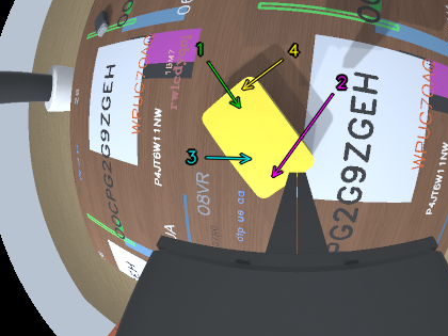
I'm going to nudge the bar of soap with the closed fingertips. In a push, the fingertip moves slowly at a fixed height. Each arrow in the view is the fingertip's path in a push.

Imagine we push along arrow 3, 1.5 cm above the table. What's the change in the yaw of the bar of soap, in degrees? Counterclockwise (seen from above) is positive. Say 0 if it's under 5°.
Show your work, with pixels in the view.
The push goes from (206, 157) to (249, 158).
In the view, it goes mostly right.
The center of mass is at (258, 137).
The push's line passes below the center of mass.
Pushing right, below the center of mass, turns it counterclockwise.
Answer: 19
